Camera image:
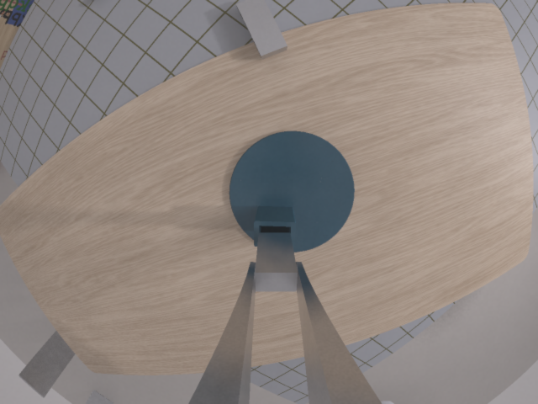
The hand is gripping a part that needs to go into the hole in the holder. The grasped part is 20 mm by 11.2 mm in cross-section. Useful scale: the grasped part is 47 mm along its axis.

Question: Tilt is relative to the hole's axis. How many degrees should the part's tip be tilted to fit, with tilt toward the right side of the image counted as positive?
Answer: 2°
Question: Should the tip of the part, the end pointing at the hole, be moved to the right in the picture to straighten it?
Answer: Yes
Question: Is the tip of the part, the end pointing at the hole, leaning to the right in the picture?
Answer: No
